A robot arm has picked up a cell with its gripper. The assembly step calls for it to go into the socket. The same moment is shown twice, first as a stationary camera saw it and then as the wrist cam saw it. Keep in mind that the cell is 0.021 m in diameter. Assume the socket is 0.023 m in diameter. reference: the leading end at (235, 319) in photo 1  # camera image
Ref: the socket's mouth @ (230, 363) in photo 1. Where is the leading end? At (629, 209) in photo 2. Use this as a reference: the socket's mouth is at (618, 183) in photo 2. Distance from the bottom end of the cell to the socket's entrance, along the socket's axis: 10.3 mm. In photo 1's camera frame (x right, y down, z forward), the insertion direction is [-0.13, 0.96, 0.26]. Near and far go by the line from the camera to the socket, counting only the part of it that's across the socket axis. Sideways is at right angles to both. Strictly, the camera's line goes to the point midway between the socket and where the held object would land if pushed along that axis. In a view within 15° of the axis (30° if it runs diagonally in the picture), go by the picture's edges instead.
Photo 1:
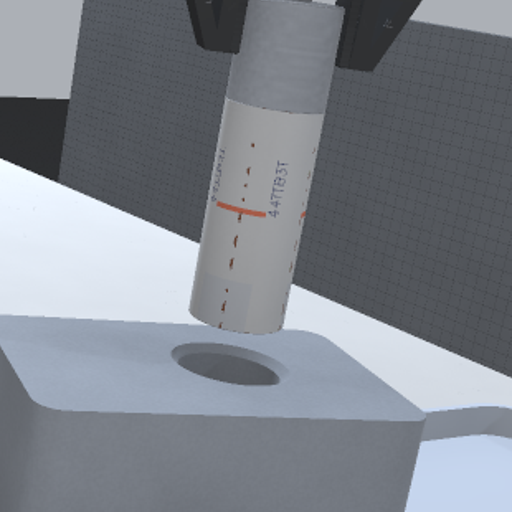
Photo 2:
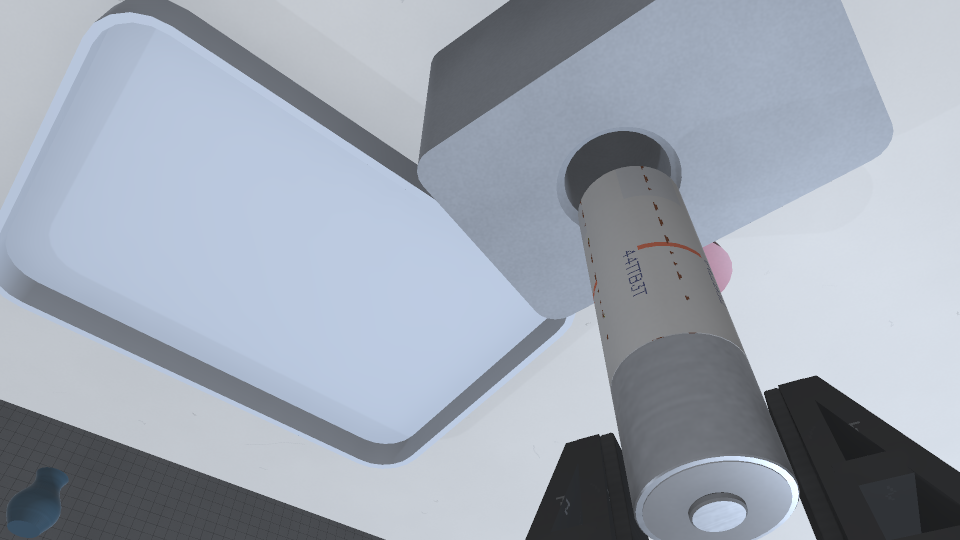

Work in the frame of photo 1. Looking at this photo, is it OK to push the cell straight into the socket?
Yes. It's lined up and straight, so push it straight in.
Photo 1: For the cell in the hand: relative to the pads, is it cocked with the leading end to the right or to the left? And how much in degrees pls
0°
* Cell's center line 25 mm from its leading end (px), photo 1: (255, 210)
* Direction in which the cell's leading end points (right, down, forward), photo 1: [-0.13, 0.96, 0.26]
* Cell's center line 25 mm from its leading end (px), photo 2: (652, 287)
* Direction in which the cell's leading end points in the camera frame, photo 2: [0.00, -0.61, 0.79]
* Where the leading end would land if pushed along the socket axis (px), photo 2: (621, 183)
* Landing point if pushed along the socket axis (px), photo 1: (227, 362)
